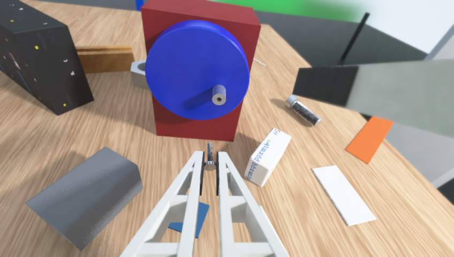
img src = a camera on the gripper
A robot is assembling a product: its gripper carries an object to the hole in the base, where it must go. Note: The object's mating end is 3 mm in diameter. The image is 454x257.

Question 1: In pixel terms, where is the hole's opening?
(219, 99)
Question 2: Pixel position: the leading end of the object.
(209, 144)
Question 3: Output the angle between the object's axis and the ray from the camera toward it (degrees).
49
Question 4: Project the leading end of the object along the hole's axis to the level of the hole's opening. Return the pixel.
(211, 112)
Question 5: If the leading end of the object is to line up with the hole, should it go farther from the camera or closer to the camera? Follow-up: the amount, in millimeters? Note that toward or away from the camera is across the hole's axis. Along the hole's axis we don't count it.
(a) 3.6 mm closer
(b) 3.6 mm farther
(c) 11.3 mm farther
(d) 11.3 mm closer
d
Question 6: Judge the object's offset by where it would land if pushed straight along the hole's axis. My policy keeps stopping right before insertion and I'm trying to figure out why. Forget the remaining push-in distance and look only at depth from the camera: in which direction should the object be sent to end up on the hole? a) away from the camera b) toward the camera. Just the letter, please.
b
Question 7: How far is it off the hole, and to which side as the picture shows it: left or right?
5.3 mm to the left
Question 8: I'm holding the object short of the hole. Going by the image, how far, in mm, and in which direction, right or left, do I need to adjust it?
5.3 mm, right
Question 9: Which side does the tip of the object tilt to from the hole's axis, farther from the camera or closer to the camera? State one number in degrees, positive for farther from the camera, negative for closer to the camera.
-1
